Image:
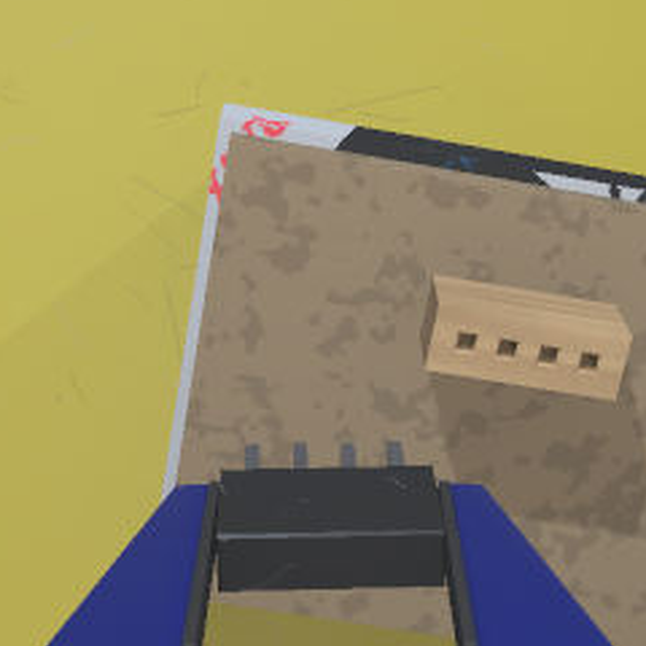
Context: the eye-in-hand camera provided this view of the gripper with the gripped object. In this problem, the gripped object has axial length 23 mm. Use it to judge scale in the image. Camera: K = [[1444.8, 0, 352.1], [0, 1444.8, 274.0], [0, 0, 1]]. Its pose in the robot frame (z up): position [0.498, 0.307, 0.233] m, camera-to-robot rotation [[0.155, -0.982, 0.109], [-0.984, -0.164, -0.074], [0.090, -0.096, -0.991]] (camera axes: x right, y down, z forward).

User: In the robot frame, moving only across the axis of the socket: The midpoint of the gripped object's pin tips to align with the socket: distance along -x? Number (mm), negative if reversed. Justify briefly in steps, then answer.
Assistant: Move right ≈ 24.9 mm, along [0.31, -0.94, 0.14]
Move farther from the camera ≈ 1.3 mm, along [-0.85, -0.34, -0.40]
x: 24.9 × 0.31 + 1.3 × -0.85 = 6.6 mm
Answer: -6.6
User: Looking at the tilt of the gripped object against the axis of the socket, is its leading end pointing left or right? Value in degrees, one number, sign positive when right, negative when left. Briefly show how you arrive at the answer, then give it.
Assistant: Leading end at (323, 449)
20 mm back along its center line: (330, 543)
If it were straight, that would be at (322, 542)
The difference has a component of 7.4 px right
At about 10.47 px/mm, that's 7.4 / 10.47 = 0.7 mm
Its back end leans asin(0.7 / 20) = 2° that way, so its leading end points left
Answer: -2
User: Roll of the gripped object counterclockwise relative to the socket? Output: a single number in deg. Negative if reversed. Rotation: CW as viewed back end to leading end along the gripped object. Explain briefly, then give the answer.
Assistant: Across its leading end, its midline runs from (245, 450) to (400, 447)
Matched to the socket, that would run from (246, 438) to (399, 459)
So it's rolled about 10° counterclockwise
Answer: 10
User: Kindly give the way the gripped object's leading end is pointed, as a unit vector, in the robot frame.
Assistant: [0.42, 0.04, -0.90]
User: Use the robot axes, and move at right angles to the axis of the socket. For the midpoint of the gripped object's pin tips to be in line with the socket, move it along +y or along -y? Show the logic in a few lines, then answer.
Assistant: Move right ≈ 24.9 mm, along [0.31, -0.94, 0.14]
Move farther from the camera ≈ 1.3 mm, along [-0.85, -0.34, -0.40]
y: 24.9 × -0.94 + 1.3 × -0.34 = -23.8 mm
Answer: -y
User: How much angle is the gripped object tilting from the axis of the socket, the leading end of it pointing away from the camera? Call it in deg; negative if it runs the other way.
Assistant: -1
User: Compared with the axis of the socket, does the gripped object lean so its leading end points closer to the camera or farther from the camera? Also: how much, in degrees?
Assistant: 1 deg closer
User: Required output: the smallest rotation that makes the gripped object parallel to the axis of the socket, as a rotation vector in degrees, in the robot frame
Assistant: [-2, 0, -1]
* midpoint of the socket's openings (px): (528, 353)
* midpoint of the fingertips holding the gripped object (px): (329, 498)
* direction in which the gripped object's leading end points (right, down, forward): [-0.05, -0.34, 0.94]
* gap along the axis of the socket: 19.9 mm
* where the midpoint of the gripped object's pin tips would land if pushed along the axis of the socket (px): (324, 376)
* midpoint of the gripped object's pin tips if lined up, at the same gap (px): (552, 423)
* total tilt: 2 deg
